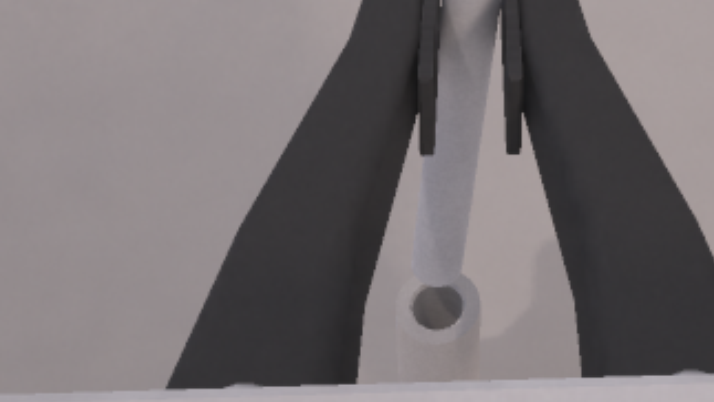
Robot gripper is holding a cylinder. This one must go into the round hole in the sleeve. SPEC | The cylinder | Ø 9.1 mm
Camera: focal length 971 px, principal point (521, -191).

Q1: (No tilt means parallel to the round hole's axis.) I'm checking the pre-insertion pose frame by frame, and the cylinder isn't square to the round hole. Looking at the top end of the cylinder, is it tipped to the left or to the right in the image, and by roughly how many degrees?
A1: To the right, about 6°
